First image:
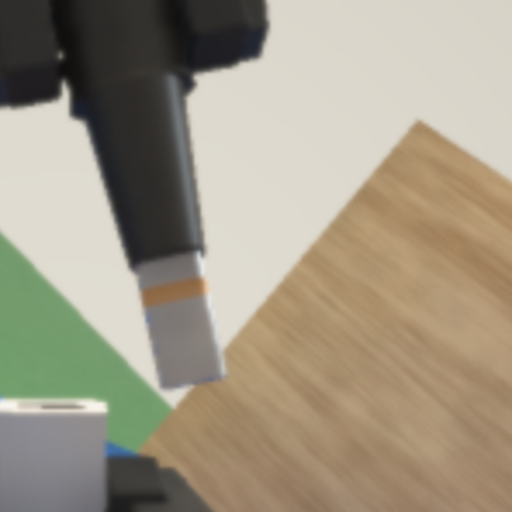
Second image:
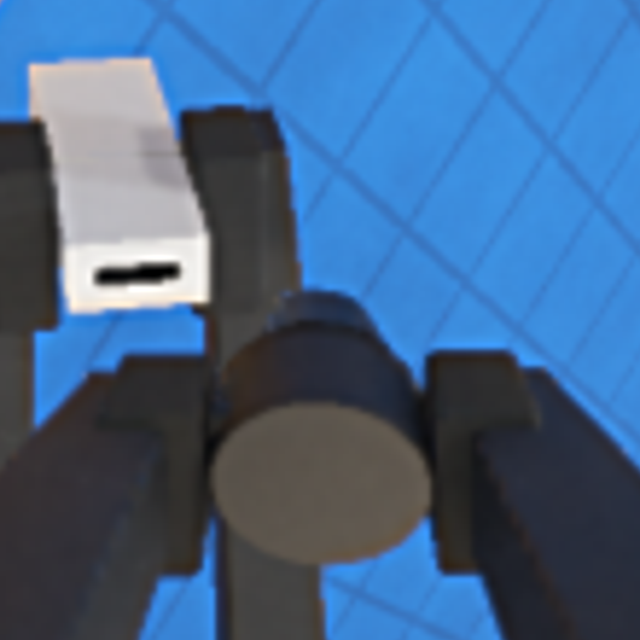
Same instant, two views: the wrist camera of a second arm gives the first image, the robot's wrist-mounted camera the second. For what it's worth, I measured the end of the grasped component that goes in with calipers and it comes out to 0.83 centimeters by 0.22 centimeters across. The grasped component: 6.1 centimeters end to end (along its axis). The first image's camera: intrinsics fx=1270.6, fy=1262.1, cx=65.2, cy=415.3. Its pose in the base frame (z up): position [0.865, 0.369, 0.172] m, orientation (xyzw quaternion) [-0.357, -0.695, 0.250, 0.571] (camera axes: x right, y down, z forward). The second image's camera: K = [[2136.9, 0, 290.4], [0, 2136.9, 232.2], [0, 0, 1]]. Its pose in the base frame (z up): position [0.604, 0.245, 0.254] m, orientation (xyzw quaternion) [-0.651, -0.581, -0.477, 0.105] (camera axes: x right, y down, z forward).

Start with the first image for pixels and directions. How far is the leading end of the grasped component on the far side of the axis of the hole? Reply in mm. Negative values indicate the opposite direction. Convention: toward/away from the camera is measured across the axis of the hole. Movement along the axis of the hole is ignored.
-1.8
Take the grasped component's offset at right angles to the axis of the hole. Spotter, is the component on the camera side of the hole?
Yes
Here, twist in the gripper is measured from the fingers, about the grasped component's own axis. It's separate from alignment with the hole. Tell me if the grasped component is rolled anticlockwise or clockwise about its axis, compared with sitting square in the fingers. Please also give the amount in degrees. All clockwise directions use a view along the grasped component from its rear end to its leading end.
clockwise, 8 degrees
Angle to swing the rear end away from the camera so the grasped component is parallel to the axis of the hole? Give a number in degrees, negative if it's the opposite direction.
-21
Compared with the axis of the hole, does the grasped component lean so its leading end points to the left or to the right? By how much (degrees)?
right, 13 degrees
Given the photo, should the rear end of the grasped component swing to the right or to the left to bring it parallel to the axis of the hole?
right
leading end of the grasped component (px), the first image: (194, 383)
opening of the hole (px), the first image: (51, 406)
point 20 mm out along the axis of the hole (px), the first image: (54, 244)
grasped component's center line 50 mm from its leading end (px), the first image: (112, 6)
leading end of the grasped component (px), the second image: (319, 305)
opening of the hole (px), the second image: (137, 274)
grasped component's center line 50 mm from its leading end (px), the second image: (321, 444)
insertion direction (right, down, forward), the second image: [-0.20, -0.51, 0.84]
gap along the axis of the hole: 3.7 mm
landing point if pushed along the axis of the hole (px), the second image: (312, 285)
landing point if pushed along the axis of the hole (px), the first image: (192, 412)
